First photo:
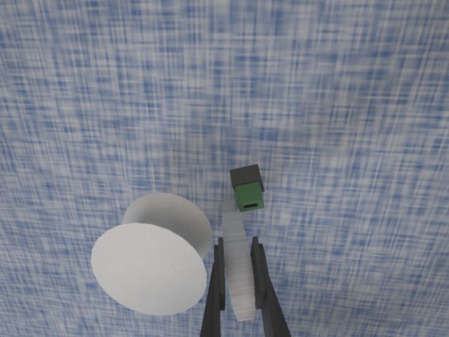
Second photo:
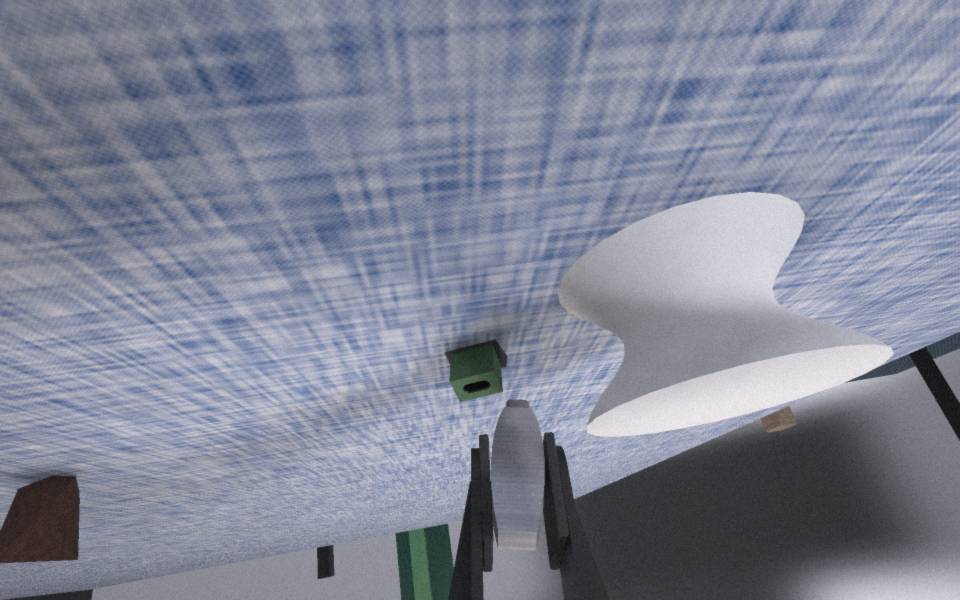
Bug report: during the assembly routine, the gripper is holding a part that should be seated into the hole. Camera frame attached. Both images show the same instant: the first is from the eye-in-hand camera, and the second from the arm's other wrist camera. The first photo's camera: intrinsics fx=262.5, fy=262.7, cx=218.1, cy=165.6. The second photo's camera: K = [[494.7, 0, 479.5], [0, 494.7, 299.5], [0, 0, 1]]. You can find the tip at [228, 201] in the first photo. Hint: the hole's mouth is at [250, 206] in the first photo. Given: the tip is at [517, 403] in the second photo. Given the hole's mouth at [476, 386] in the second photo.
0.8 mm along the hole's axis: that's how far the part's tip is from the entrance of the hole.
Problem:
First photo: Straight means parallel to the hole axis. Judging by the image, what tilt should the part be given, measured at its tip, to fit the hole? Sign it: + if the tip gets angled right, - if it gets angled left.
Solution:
3°
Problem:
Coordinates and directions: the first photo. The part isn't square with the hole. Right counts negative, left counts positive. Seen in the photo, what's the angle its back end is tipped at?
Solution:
-3°
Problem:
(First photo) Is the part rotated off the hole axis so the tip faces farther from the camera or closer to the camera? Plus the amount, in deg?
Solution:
19° closer
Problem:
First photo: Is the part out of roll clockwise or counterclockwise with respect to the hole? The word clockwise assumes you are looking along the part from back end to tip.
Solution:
clockwise
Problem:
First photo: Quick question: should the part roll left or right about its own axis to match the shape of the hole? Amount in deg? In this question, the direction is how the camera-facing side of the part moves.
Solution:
17° left
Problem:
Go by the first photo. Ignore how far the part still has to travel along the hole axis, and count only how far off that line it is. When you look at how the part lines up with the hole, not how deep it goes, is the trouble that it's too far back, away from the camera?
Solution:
No
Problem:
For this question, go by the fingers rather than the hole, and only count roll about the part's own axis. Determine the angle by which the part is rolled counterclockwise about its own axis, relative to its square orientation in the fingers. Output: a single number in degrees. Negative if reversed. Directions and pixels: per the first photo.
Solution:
-1
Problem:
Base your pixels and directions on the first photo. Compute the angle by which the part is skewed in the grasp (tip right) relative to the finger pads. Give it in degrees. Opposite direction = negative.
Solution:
-5
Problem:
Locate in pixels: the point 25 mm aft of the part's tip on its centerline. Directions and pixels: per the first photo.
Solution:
[235, 249]
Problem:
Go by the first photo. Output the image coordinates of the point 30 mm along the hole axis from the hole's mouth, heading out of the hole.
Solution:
[257, 259]
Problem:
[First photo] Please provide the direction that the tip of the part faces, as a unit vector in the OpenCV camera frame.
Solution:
[-0.13, -0.93, 0.36]
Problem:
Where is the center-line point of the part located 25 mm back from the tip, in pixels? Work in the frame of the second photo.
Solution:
[517, 450]
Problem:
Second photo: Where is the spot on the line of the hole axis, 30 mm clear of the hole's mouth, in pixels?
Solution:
[479, 473]
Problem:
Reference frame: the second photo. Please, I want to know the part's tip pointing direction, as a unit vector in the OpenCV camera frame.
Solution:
[0.07, -0.30, 0.95]
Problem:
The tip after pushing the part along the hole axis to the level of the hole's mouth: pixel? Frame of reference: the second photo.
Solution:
[517, 401]
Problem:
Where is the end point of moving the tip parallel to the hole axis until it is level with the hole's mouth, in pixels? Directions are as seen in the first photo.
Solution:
[228, 199]
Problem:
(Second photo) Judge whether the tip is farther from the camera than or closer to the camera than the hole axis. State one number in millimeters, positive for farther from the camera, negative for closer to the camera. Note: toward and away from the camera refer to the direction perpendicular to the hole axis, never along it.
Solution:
7.8
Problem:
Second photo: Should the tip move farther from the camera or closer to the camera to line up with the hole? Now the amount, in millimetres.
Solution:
7.8 mm closer
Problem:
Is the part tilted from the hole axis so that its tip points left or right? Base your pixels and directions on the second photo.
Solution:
right
